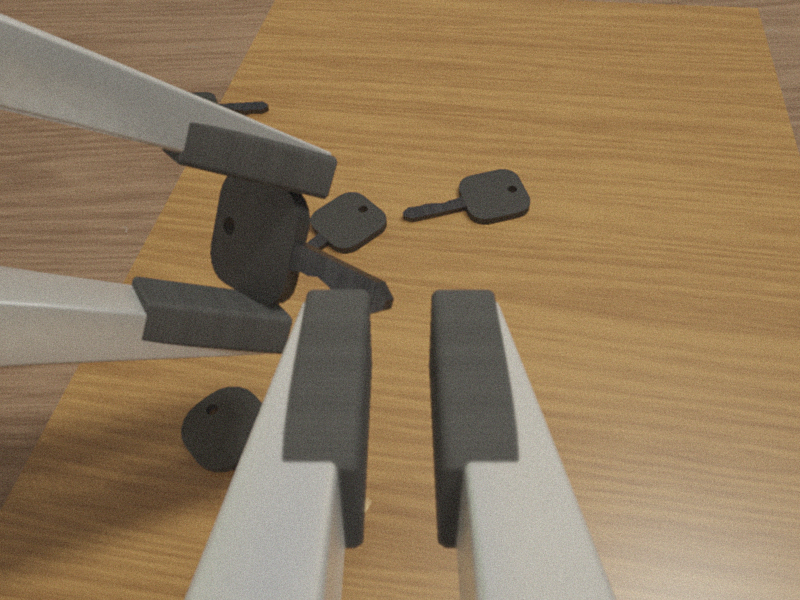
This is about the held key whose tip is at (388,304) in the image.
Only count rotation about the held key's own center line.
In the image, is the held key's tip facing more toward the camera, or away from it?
toward
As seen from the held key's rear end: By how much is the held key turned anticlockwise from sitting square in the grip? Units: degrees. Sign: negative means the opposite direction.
-4.2
